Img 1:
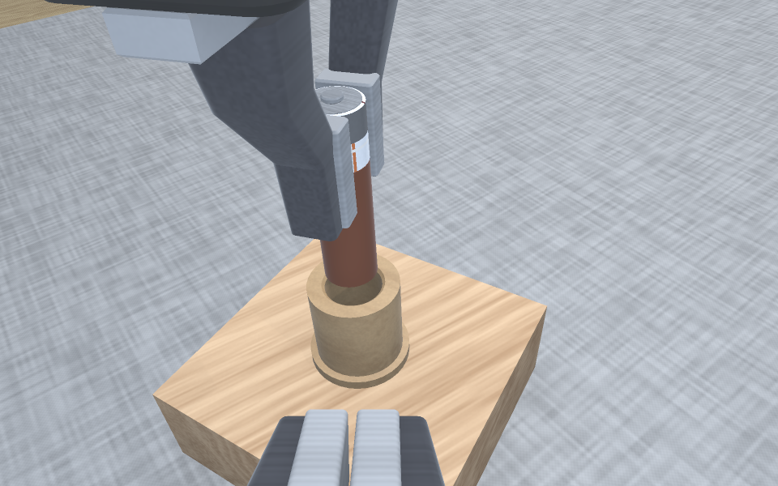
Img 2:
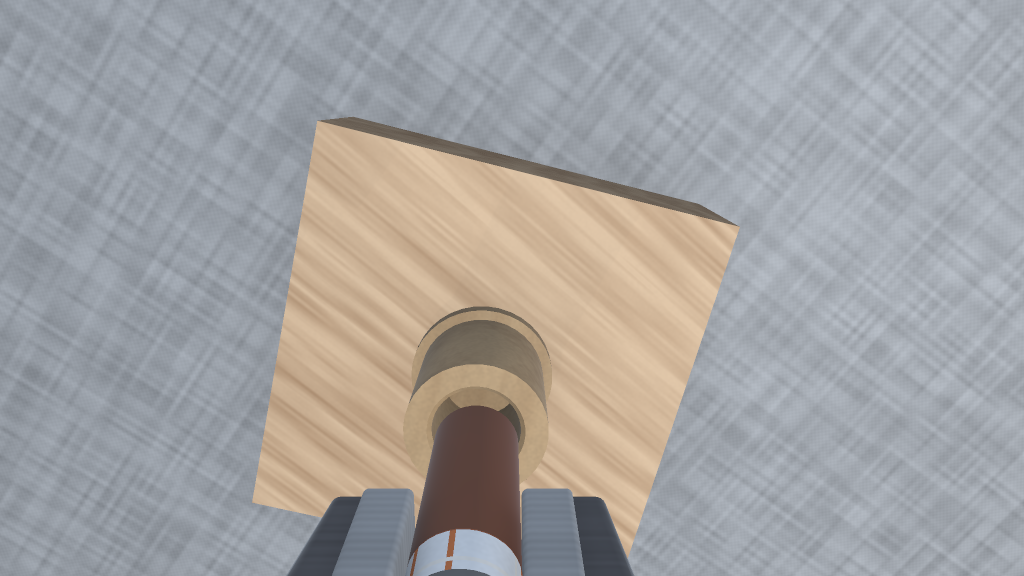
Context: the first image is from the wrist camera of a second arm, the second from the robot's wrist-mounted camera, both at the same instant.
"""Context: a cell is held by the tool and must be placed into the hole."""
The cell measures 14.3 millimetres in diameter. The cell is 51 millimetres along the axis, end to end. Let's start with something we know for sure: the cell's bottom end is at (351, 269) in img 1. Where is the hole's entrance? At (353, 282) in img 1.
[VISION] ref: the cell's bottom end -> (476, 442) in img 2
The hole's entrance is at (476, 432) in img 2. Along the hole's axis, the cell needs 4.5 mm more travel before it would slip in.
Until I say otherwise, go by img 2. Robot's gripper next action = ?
It's lined up and straight, so slide it straight in.
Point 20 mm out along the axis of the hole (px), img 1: (346, 226)
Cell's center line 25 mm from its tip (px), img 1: (342, 194)
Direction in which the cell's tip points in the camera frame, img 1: [0.04, 0.76, 0.65]
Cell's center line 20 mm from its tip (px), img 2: (470, 509)
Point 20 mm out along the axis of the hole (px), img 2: (469, 494)
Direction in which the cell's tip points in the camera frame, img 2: [-0.01, -0.26, 0.97]
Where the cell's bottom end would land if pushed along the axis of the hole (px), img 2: (477, 430)
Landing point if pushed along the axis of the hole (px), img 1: (352, 281)
